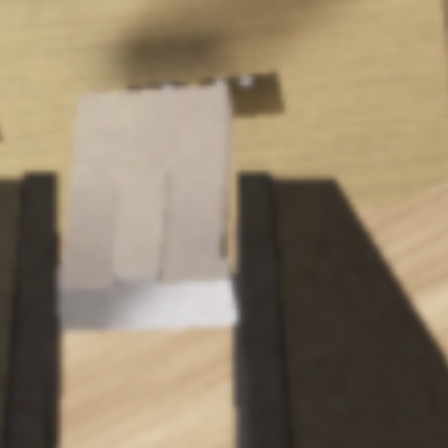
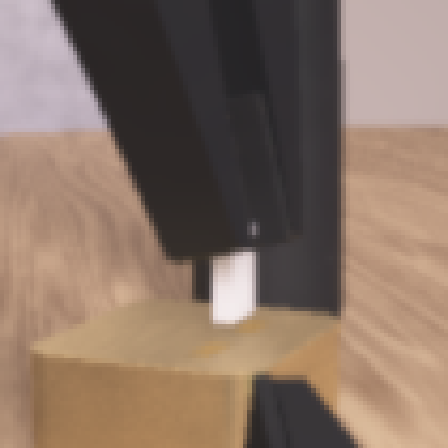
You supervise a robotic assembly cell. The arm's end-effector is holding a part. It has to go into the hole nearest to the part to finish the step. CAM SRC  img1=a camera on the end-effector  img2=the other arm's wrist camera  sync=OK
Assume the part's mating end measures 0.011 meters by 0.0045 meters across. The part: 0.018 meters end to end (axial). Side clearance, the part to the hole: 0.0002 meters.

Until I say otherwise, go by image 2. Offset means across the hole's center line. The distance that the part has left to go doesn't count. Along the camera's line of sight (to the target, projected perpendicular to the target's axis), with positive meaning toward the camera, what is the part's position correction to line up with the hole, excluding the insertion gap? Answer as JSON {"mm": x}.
{"mm": -2.1}
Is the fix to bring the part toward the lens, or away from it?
Away from the lens, 2.1 mm.
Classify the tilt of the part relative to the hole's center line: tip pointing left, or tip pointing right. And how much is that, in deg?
1 degree right
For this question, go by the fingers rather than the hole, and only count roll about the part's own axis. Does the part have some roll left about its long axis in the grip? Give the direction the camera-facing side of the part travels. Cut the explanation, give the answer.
no
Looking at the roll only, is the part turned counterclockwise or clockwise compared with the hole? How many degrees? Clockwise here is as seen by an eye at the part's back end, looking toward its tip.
1 degree clockwise
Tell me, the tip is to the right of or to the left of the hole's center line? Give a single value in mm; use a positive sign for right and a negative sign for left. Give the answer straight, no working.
-3.6
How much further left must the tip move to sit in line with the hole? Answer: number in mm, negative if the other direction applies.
-3.6
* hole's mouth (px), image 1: (206, 100)
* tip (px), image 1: (157, 107)
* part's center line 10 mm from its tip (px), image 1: (150, 212)
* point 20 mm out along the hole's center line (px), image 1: (207, 316)
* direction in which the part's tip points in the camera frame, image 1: [0.05, -0.80, 0.60]
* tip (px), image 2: (234, 317)
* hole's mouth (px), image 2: (251, 326)
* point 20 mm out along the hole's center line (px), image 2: (252, 231)
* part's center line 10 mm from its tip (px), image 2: (233, 269)
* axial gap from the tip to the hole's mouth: 2.4 mm
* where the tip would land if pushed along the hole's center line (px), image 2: (234, 328)
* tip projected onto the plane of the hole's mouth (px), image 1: (157, 82)
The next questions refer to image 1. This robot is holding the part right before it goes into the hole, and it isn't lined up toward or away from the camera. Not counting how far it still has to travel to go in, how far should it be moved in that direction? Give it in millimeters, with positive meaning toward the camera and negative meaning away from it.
-2.0 mm
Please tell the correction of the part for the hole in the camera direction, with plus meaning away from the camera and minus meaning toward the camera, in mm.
+2.0 mm
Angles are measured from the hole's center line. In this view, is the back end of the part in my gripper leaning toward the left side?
Yes
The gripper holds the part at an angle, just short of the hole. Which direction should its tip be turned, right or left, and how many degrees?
Left, 2 degrees
